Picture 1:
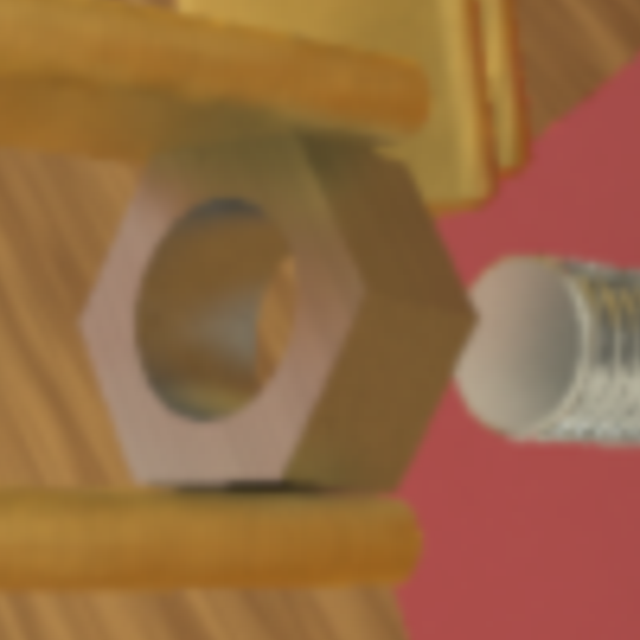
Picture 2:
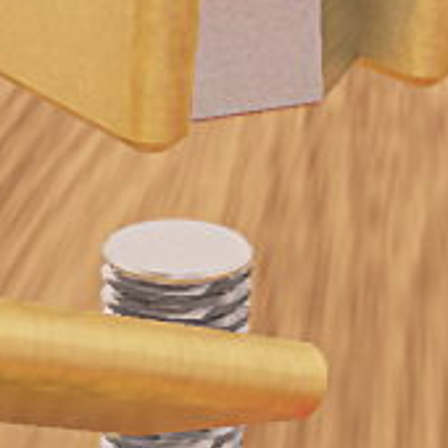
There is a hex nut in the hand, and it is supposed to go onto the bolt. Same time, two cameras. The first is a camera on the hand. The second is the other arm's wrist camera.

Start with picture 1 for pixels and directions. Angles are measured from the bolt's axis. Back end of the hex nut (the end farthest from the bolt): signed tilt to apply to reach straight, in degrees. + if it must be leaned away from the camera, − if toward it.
5°

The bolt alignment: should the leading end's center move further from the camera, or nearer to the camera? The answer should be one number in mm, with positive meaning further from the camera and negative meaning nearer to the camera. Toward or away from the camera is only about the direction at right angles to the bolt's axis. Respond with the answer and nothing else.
-3

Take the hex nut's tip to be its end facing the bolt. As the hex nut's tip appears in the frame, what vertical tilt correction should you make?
Tip tilted up

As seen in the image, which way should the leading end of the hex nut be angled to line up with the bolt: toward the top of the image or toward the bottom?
top
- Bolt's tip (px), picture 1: [515, 345]
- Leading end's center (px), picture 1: [332, 333]
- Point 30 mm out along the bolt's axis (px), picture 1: [141, 304]
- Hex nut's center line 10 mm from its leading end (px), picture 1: [214, 309]
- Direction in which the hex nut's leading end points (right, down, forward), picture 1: [0.73, 0.14, 0.67]
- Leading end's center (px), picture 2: [210, 82]
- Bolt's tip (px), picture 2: [177, 245]
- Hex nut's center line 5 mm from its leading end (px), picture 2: [205, 12]
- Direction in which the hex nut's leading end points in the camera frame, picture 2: [0.11, 0.88, 0.46]
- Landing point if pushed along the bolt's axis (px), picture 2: [203, 256]
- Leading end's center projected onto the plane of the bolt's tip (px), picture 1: [482, 349]

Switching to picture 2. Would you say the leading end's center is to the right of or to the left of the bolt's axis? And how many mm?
2 mm right

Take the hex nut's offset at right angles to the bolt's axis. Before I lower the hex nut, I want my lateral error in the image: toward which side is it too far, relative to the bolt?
The right.

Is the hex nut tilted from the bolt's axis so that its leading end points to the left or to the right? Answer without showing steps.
Right

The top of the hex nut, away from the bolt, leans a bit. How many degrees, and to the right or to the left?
6° to the left
